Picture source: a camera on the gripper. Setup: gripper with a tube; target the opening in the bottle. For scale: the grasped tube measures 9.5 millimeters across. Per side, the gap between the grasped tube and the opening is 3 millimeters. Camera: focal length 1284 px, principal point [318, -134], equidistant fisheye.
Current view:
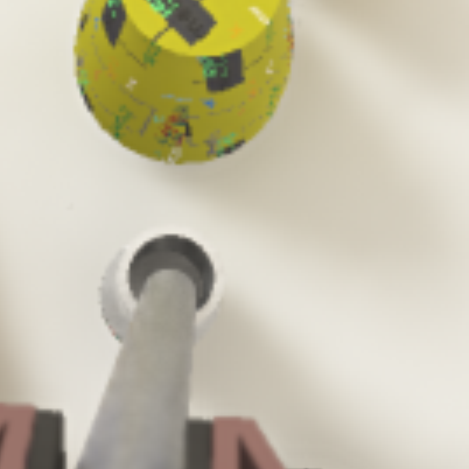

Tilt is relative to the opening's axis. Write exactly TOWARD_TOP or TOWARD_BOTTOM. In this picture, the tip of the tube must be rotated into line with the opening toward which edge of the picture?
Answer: TOWARD_BOTTOM

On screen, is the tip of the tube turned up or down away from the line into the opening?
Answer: up

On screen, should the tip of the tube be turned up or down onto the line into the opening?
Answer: down

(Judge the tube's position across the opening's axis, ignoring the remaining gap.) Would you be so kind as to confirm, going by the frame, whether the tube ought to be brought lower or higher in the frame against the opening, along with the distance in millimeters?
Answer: Higher, 3.5 mm

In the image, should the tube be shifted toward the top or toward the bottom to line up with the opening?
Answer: Toward the top

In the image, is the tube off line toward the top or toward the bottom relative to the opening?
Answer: Toward the bottom

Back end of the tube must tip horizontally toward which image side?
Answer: Right

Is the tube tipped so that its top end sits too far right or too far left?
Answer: left
